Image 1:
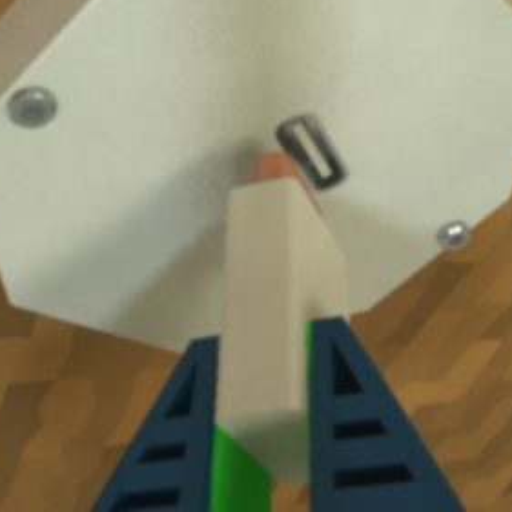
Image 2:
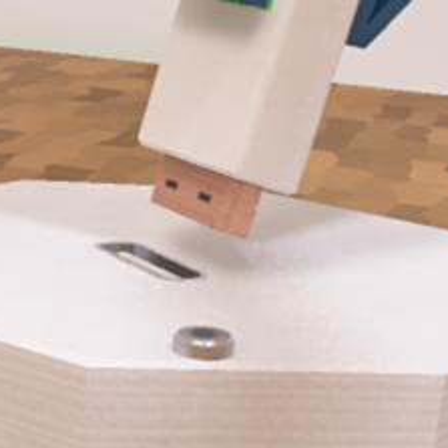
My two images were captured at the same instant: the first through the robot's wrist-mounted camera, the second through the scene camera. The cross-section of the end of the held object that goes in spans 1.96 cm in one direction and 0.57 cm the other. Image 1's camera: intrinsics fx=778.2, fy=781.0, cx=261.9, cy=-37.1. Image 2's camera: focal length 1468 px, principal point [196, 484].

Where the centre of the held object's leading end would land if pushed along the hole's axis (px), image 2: [193, 263]
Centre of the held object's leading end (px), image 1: [289, 185]

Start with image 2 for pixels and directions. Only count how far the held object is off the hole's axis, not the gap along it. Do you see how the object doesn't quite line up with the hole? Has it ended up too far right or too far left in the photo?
It's ended up too far right.
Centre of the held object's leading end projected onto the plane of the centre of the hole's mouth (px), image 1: [280, 158]
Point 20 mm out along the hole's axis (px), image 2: [159, 111]
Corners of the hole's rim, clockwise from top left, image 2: [94, 244], [132, 242], [208, 277], [168, 280]
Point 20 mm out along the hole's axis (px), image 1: [350, 251]
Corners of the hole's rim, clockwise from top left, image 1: [276, 129], [309, 112], [347, 178], [317, 193]
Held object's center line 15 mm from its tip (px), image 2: [231, 111]

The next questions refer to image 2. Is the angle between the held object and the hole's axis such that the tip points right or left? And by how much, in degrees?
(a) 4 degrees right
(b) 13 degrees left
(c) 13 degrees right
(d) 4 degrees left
b

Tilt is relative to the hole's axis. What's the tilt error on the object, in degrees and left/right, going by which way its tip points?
13° left
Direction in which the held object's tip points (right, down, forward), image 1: [0.02, -0.65, 0.76]
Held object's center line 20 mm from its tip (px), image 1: [290, 303]
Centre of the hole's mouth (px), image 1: [313, 154]
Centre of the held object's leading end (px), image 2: [197, 219]

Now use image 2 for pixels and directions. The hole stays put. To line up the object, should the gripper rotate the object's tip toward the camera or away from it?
Rotate the tip 9° away from the camera.

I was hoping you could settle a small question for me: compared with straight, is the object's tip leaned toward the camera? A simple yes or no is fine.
Yes
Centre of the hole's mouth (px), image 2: [149, 260]

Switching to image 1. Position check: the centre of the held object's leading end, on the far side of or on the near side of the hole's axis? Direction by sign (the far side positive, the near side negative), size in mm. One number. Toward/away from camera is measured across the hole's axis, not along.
-2

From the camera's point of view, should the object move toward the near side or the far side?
Toward the far side.
